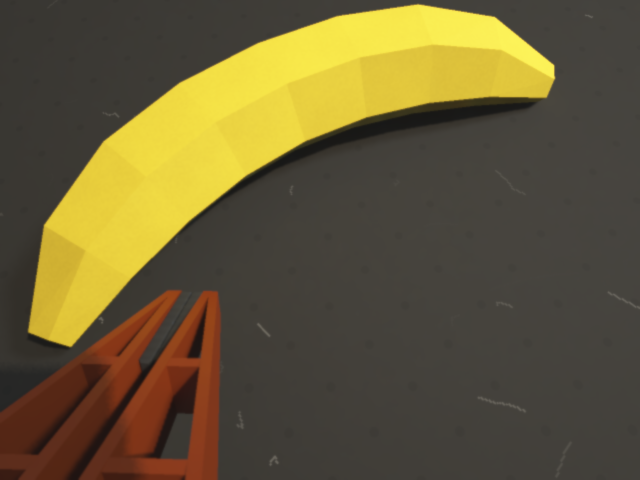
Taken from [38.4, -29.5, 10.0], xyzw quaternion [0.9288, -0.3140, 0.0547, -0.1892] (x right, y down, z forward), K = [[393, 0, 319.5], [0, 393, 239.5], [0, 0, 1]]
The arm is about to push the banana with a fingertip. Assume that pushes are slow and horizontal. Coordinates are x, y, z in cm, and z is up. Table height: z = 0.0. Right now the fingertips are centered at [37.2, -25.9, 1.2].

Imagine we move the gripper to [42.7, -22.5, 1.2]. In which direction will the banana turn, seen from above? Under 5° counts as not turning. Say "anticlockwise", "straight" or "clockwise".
clockwise

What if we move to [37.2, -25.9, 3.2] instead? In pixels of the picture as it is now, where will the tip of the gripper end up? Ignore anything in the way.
[160, 276]
